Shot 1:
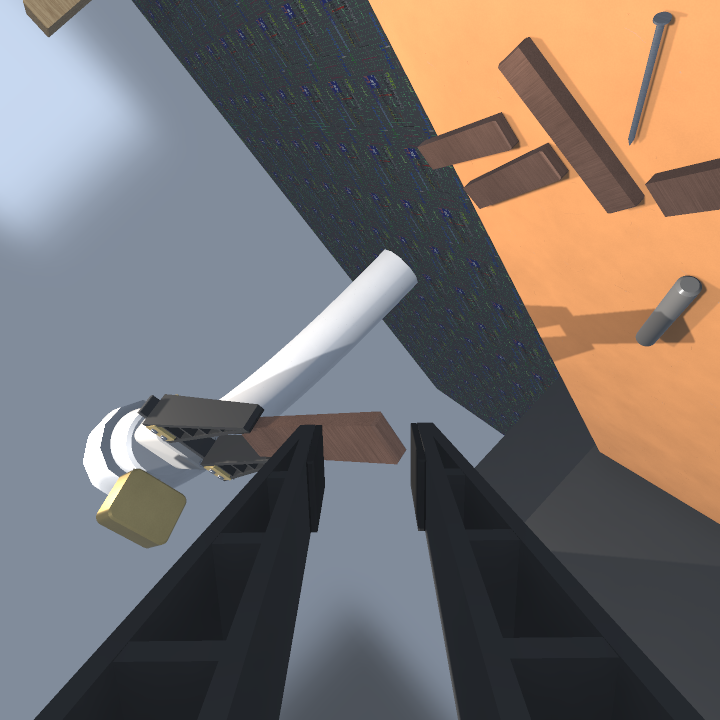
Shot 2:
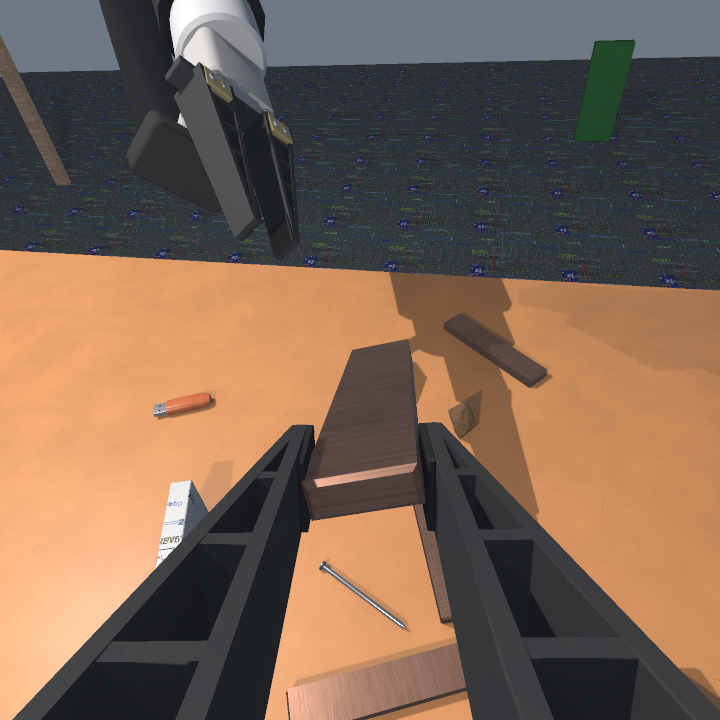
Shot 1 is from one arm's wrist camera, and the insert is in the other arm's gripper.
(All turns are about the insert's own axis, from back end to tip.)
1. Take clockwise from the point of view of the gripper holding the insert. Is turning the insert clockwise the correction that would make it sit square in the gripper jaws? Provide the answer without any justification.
Yes
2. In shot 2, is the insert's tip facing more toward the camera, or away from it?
Away
